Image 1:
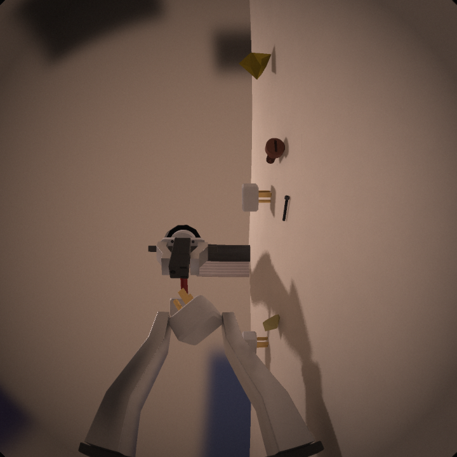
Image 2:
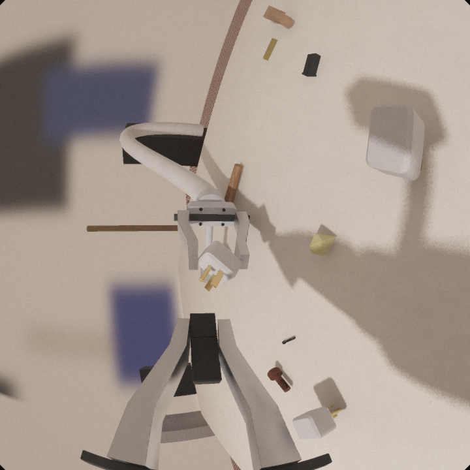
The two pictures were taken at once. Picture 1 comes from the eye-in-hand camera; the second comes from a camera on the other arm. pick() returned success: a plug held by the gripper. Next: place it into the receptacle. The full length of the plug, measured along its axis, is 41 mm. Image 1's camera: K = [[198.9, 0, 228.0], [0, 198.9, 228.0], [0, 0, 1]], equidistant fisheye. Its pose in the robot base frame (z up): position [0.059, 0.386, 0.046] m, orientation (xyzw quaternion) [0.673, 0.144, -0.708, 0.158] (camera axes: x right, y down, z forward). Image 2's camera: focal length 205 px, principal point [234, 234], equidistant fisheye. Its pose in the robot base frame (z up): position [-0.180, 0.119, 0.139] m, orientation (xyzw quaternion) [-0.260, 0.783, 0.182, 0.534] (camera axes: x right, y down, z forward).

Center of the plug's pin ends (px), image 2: [205, 284]

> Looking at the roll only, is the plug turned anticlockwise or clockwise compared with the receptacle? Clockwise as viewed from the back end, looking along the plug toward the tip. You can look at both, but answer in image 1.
Anticlockwise
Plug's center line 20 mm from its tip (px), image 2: [215, 269]

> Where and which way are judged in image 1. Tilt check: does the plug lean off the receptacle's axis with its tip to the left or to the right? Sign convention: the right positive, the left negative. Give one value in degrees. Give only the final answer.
-29.3

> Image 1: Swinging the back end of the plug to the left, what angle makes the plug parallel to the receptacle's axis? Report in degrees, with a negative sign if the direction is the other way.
+29.3
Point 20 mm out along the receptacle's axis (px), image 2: [201, 297]
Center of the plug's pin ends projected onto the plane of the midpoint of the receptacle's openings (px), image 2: [207, 318]
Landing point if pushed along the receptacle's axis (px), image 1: [182, 271]
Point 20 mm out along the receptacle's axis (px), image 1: [176, 286]
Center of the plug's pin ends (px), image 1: [180, 296]
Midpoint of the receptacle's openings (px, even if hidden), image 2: [202, 317]
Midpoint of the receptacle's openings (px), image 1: [178, 272]
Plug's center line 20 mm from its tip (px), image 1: [190, 312]

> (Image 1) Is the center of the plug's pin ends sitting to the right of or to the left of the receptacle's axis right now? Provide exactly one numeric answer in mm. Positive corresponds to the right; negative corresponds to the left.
+3.9

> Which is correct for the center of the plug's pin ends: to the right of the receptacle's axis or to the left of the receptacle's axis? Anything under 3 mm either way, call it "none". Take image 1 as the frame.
Right

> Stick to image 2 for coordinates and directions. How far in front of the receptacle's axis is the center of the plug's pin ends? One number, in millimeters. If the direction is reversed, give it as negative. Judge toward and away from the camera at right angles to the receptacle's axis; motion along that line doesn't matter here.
-1.7

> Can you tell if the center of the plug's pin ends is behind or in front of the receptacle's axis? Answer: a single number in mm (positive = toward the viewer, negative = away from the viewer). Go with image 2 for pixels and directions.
-1.7
